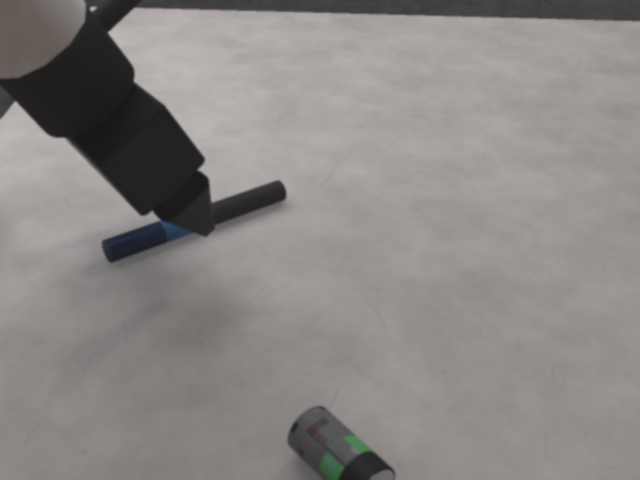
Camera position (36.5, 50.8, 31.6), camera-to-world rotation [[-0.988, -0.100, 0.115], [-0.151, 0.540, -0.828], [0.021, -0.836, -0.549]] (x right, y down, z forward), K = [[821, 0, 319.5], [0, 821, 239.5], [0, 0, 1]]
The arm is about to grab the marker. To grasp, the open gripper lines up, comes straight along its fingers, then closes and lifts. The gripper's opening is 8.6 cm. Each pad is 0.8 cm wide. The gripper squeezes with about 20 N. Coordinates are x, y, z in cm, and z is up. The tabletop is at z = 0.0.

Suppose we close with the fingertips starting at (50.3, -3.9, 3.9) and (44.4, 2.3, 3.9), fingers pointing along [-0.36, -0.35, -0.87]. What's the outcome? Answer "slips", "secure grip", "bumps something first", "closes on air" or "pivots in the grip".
closes on air
